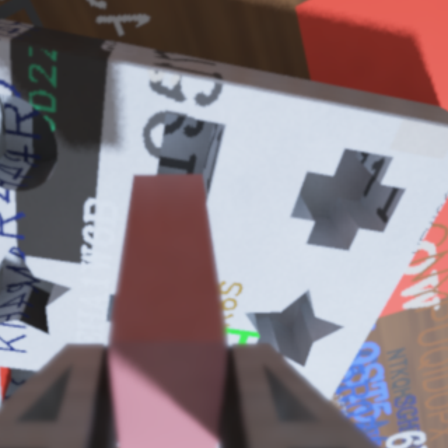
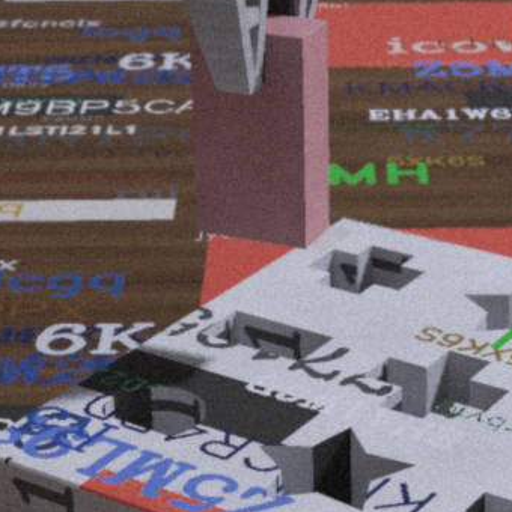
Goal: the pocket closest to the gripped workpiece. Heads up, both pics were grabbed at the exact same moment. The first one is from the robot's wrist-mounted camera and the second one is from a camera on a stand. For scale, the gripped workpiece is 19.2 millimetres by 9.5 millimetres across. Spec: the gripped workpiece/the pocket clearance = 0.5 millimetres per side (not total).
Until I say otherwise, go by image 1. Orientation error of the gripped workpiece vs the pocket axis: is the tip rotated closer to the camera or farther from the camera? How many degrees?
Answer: 0°
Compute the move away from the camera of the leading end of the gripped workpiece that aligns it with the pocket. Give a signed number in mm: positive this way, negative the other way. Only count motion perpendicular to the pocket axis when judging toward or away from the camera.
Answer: -1
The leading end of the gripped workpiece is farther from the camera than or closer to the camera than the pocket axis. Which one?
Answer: farther
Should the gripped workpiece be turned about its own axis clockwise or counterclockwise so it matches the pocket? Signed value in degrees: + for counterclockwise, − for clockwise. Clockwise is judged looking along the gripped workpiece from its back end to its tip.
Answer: -10
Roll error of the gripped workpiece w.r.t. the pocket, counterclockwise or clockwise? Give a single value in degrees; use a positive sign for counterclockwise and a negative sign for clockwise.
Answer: 10
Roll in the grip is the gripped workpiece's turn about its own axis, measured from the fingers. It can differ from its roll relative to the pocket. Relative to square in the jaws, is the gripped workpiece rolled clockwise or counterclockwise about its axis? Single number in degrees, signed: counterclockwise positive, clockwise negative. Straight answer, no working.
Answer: 0
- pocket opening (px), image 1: (184, 175)
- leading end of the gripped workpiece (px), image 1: (168, 236)
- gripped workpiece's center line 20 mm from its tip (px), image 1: (168, 319)
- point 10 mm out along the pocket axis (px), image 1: (186, 198)
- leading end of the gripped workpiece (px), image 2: (263, 229)
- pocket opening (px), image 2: (267, 335)
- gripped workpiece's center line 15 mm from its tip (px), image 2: (261, 143)
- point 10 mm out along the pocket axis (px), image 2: (265, 281)
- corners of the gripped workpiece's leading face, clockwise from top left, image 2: (197, 232), (223, 210), (329, 227), (306, 249)
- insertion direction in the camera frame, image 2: [0.01, 0.90, 0.43]
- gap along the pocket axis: 21 mm
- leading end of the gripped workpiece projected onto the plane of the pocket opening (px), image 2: (266, 344)
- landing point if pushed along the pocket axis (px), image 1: (168, 182)
